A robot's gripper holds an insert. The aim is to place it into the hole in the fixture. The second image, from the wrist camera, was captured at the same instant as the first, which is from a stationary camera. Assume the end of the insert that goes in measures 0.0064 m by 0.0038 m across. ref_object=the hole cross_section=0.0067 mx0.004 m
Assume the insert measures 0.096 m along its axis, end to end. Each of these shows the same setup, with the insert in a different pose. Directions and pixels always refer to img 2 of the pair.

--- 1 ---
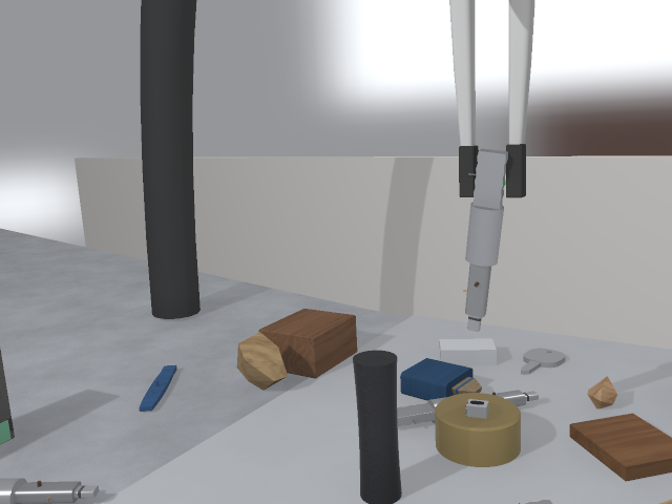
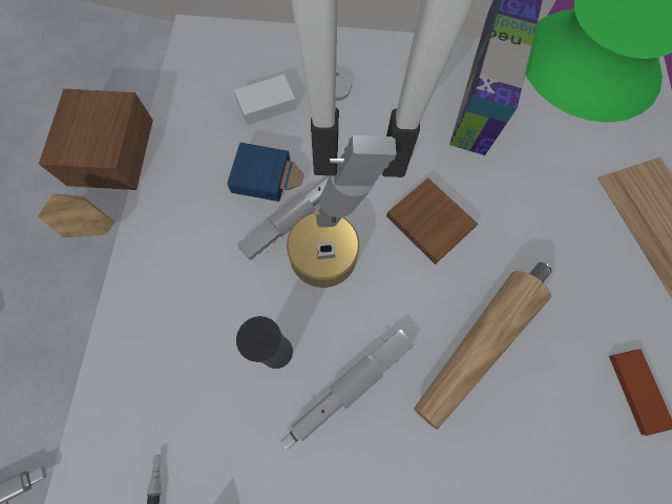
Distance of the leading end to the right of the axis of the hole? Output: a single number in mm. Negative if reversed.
-1.1
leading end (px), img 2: [323, 224]
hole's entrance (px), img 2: [325, 248]
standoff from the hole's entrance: 41.6 mm

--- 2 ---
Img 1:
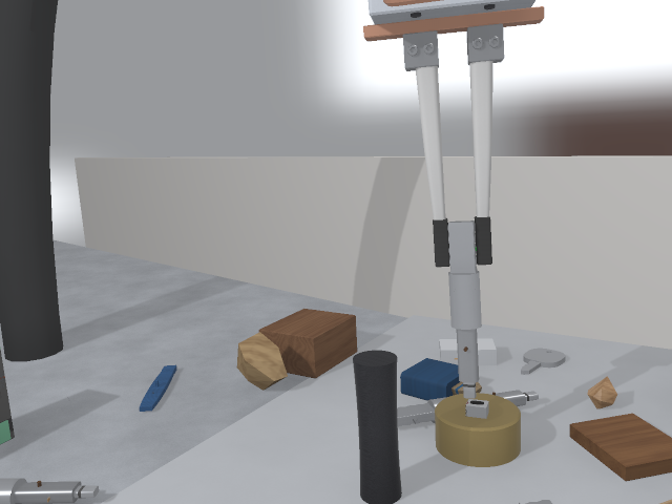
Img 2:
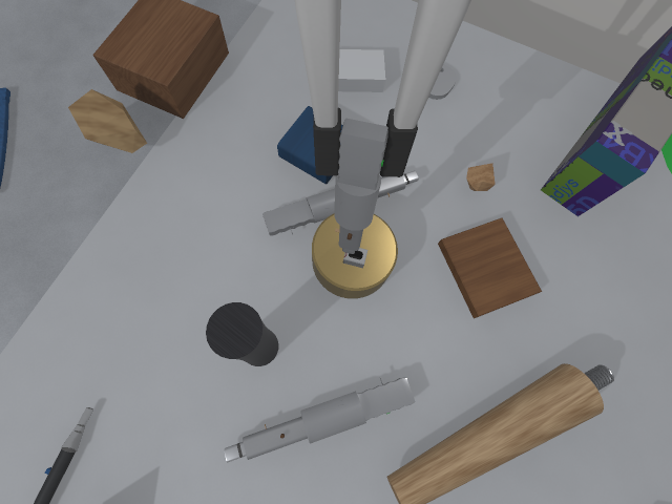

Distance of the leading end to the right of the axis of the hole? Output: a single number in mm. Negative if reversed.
-4.0
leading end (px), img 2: [348, 249]
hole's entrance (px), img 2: [355, 254]
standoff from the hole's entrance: 2.5 mm
